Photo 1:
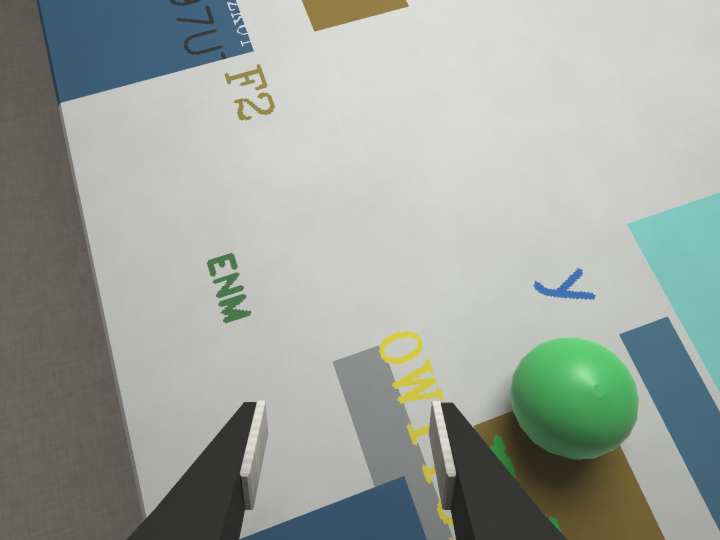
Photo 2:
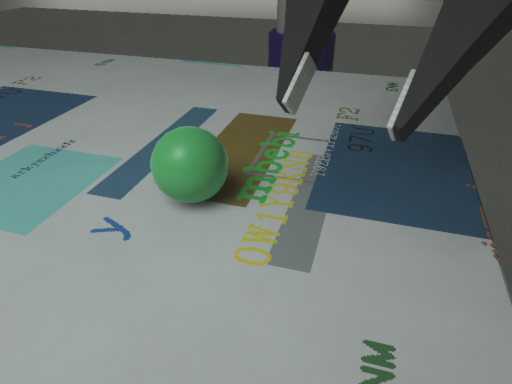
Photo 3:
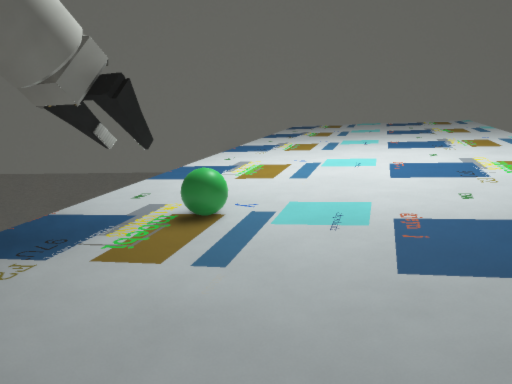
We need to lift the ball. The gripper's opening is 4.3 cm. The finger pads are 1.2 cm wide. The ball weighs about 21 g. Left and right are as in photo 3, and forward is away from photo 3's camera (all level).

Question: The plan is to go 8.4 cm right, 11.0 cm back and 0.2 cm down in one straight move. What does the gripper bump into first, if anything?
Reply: Nothing
